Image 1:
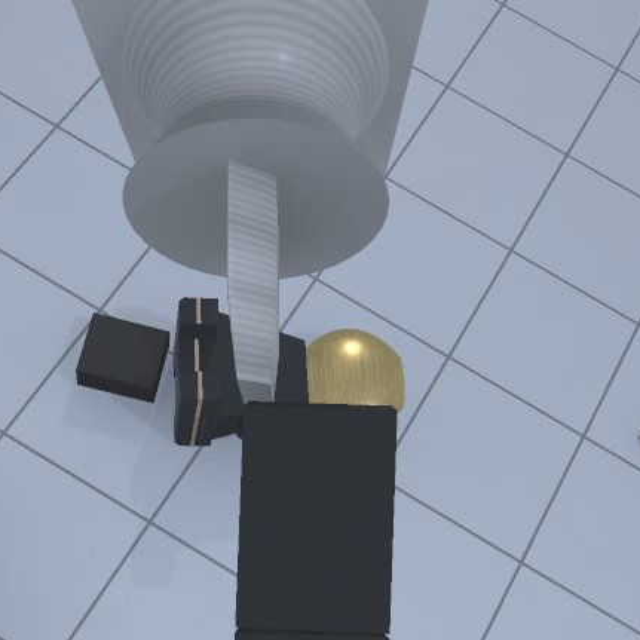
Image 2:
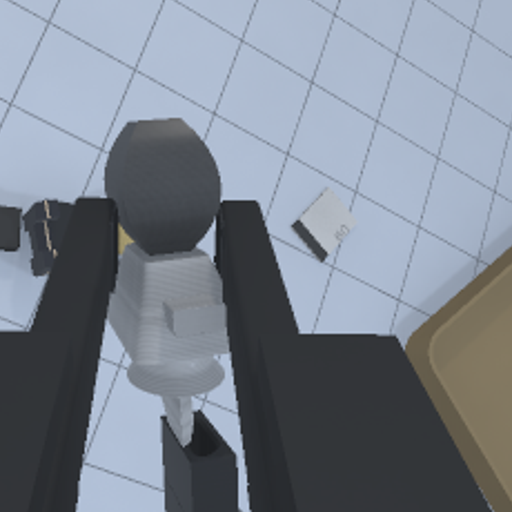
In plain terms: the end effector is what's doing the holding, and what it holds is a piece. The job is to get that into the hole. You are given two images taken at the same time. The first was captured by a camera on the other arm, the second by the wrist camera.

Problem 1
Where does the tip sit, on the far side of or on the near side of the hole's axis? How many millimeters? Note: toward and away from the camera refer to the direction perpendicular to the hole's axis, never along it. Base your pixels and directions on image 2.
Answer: 4.7 mm to the near side
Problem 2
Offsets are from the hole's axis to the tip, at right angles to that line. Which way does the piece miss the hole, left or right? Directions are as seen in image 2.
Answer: left
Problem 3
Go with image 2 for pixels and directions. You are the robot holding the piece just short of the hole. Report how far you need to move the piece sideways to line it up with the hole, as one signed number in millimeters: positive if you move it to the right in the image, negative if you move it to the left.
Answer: +4.0 mm
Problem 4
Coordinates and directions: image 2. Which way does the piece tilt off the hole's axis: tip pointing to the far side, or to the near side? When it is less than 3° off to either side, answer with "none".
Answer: none
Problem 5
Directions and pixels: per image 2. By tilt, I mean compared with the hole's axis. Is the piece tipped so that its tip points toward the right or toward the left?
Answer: Its tip points toward the right.
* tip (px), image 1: (257, 397)
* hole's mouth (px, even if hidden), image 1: (312, 431)
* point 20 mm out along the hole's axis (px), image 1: (320, 216)
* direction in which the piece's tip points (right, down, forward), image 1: [0.00, 1.00, -0.03]
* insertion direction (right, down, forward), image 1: [-0.04, 1.00, -0.03]
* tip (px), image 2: (180, 432)
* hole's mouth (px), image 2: (196, 433)
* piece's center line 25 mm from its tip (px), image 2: (171, 336)
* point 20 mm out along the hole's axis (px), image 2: (193, 357)
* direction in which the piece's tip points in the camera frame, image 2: [0.07, 0.98, 0.21]
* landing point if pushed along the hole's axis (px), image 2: (180, 441)
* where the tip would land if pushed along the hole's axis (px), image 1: (256, 423)
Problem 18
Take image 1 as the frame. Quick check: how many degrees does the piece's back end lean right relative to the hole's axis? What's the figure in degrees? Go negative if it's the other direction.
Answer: -2
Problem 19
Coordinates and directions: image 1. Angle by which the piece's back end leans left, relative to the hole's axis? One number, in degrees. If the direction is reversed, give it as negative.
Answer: +2
